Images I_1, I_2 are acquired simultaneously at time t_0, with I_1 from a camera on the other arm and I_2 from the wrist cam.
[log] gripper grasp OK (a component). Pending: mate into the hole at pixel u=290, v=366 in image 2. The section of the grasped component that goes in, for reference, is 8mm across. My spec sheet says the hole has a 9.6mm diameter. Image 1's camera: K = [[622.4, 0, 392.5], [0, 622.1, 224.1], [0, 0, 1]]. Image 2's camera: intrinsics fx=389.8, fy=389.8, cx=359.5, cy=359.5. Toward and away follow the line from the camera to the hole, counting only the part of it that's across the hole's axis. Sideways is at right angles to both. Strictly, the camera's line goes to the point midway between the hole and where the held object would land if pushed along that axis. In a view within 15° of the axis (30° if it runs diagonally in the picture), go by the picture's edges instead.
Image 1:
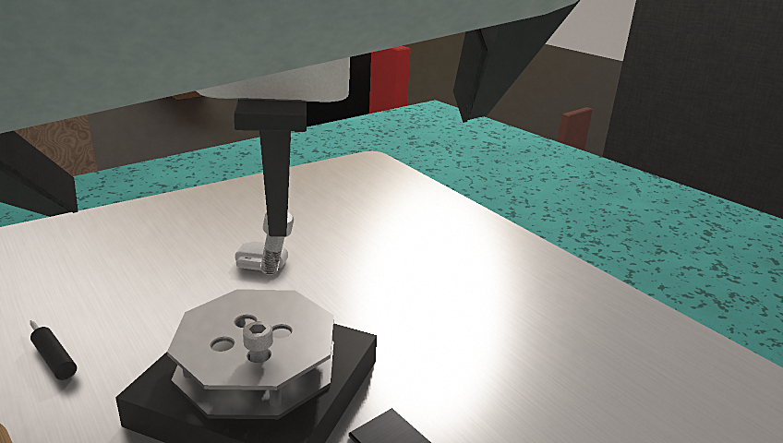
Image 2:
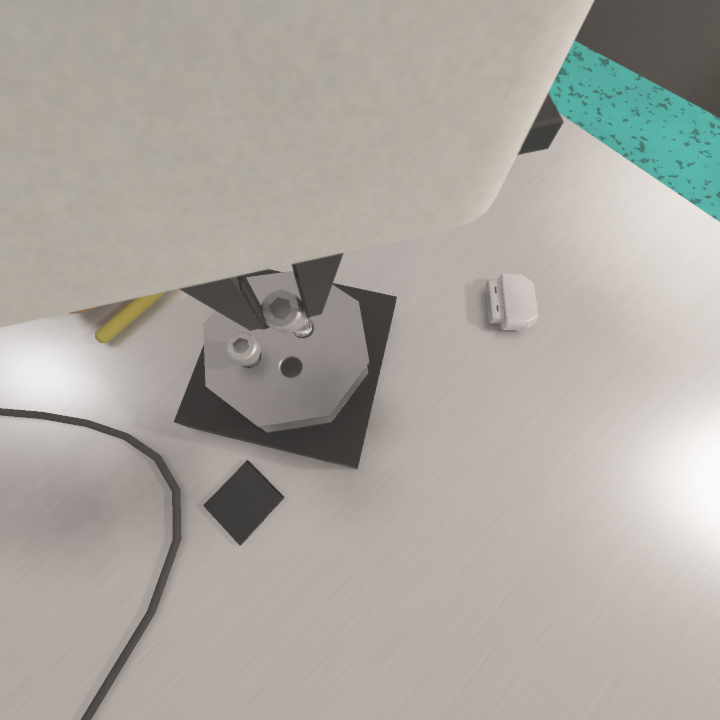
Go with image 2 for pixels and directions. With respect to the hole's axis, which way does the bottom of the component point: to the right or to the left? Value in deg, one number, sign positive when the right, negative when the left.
9
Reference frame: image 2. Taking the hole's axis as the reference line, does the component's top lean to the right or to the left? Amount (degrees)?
left, 9 deg
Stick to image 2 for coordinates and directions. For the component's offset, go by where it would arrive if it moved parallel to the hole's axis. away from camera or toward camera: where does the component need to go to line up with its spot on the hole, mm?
toward camera, 3.0 mm
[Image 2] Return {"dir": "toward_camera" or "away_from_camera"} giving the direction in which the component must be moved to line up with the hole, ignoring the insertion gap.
{"dir": "toward_camera"}
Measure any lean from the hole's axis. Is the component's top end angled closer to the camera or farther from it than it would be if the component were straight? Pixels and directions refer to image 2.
It's angled closer to the camera.
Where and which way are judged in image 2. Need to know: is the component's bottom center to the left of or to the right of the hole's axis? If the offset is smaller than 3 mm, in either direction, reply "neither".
right
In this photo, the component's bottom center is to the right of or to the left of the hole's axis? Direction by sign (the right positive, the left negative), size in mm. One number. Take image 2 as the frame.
10.3
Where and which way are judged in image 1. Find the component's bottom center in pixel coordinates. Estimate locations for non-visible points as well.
(268, 269)
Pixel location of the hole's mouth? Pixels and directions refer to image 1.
(280, 331)
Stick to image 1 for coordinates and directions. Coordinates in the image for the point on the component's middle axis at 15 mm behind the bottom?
(274, 243)
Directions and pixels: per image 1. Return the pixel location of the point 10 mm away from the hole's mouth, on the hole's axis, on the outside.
(279, 313)
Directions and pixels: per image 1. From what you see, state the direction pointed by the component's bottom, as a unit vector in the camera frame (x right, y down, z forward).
[-0.26, 0.80, 0.53]
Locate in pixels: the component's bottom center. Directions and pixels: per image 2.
(302, 326)
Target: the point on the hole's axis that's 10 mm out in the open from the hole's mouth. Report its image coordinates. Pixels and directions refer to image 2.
(286, 359)
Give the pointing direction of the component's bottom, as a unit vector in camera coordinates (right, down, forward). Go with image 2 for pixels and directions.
[0.07, 0.09, 0.99]
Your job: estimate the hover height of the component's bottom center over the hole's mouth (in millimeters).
27.2 mm
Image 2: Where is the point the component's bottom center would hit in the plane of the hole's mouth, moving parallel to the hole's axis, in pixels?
(310, 351)
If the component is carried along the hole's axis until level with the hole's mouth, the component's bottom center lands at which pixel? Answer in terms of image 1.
(271, 318)
